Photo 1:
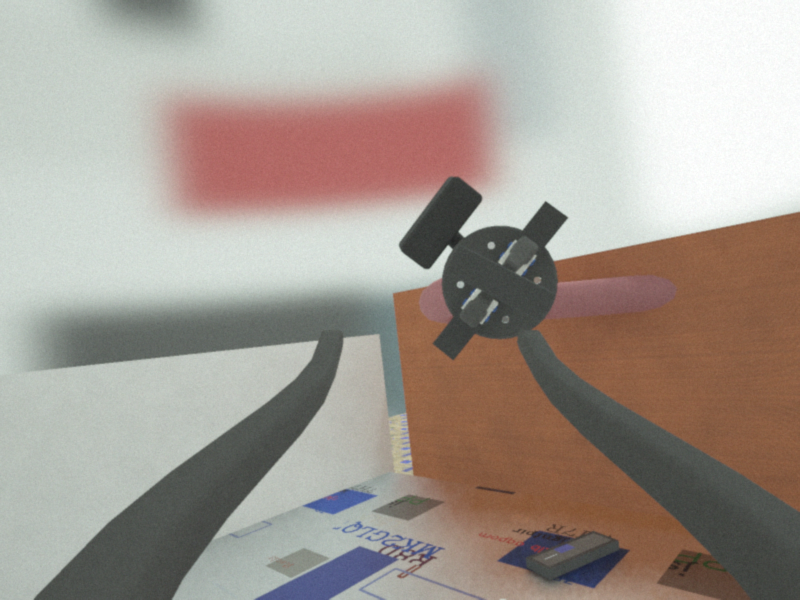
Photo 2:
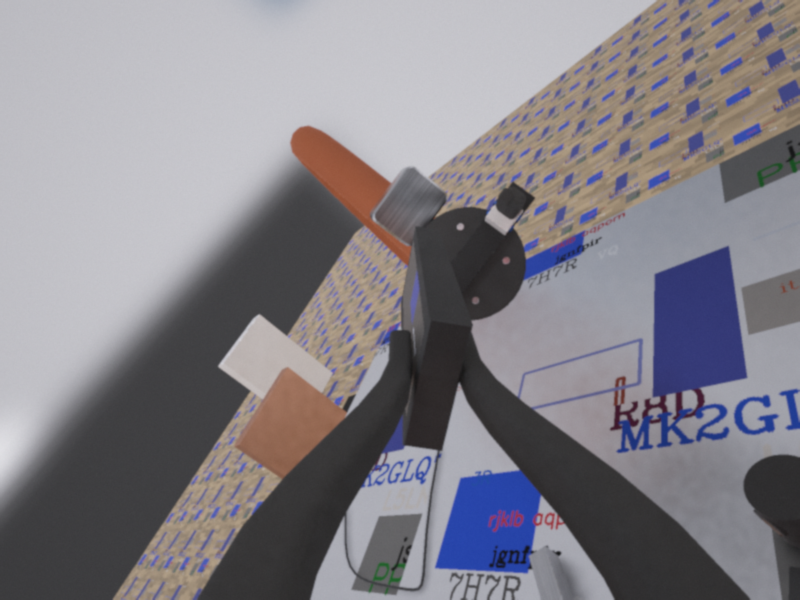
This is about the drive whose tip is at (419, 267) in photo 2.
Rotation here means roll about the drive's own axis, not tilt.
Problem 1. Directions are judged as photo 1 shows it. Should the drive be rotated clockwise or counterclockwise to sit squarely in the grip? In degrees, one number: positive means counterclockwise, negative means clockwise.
-10
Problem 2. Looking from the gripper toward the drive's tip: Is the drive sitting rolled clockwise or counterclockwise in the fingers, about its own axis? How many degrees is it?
Clockwise, 10°
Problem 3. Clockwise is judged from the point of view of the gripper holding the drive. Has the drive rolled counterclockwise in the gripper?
No
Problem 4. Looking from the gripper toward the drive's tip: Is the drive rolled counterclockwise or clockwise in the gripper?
Clockwise
